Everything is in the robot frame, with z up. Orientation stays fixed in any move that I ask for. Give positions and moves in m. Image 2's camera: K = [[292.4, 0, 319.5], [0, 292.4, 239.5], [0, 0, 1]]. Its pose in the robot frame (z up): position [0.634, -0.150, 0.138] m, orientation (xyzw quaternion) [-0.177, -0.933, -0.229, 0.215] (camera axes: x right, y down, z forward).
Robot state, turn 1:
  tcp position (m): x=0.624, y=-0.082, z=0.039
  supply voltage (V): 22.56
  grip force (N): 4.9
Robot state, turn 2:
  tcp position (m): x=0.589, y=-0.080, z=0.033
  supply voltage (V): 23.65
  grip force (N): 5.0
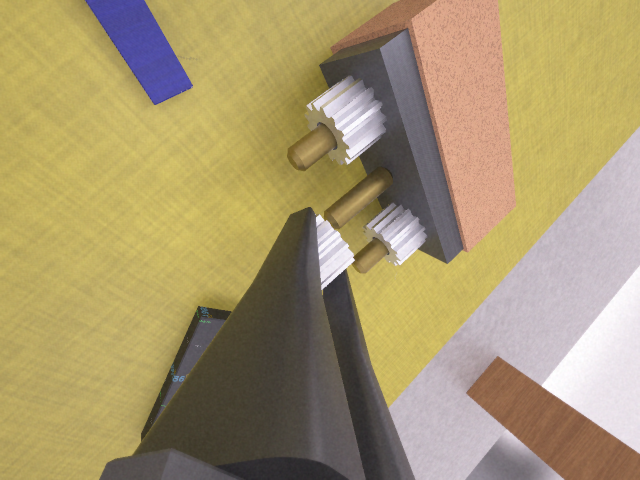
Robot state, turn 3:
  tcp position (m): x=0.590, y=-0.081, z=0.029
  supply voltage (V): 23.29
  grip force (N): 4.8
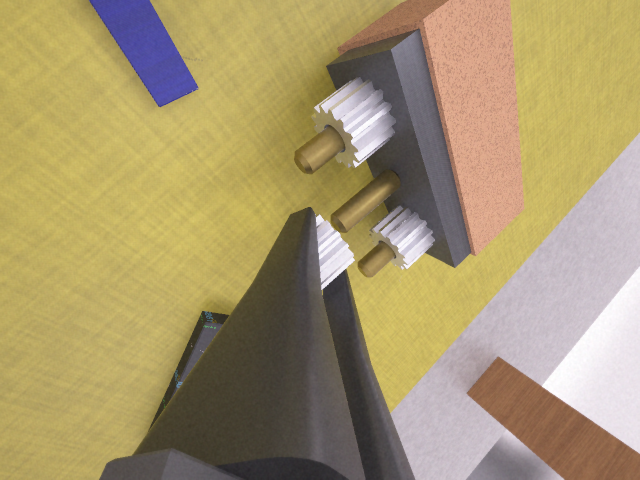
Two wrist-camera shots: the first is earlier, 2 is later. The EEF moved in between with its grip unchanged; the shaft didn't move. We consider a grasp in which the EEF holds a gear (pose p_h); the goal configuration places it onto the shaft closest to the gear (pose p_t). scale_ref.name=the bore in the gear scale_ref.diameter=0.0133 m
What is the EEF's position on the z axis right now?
0.029
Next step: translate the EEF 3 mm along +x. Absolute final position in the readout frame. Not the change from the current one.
x=0.593, y=-0.081, z=0.029
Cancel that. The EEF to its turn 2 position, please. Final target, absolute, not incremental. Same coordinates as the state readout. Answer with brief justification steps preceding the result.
Now at x=0.590, y=-0.081, z=0.029
Move by x=-0.001, y=0.001, z=0.004
x: 0.590 - 0.001 = 0.589
y: -0.081 + 0.001 = -0.080
z: 0.029 + 0.004 = 0.033
Final answer: x=0.589, y=-0.080, z=0.033
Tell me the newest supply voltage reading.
23.29 V
